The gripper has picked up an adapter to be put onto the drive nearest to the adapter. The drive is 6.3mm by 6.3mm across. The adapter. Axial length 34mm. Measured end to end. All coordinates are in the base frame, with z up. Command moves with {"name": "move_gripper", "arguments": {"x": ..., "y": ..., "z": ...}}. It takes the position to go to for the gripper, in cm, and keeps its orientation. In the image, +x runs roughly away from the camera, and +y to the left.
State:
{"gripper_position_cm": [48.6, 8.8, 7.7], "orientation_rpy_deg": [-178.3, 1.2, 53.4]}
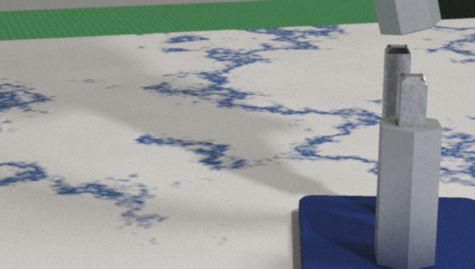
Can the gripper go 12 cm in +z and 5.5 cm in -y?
{"name": "move_gripper", "arguments": {"x": 48.6, "y": 3.3, "z": 19.7}}
